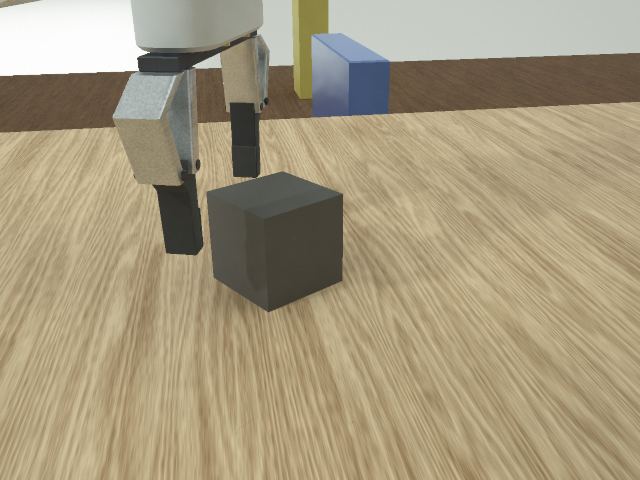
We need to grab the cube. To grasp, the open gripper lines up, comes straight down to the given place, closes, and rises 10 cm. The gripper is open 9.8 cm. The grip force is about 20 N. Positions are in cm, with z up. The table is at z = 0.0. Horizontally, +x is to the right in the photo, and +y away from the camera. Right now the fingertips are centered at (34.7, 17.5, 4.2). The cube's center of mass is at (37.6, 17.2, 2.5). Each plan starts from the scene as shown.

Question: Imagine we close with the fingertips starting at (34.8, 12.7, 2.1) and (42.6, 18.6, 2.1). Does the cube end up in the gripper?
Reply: Yes

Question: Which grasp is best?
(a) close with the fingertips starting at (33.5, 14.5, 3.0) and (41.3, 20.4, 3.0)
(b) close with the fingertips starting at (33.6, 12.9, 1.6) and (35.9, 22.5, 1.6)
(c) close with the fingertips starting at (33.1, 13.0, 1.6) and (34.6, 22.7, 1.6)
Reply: (a)

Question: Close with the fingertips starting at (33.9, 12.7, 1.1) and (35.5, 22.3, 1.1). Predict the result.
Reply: It slips out as the fingers close.

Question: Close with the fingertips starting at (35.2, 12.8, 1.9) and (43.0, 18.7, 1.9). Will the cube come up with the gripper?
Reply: Yes

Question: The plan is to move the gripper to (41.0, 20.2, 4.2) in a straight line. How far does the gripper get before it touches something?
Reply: About 2.9 cm

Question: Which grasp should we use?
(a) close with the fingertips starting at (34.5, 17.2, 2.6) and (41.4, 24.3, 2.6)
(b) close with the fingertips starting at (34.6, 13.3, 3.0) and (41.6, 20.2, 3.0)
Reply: (b)

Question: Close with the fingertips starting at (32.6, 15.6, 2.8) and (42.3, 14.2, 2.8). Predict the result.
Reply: It slips out as the fingers close.

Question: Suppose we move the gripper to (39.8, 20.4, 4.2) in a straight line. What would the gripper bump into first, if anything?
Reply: The cube

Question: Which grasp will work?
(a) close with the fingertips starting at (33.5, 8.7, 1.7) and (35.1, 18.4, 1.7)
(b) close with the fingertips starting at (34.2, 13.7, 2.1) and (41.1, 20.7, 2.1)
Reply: (b)

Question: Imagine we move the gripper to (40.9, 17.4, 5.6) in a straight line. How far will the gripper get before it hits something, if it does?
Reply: All the way

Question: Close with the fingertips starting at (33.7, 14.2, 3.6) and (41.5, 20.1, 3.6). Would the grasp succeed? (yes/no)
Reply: yes

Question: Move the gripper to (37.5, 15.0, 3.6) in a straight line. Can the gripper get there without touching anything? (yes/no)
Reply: no
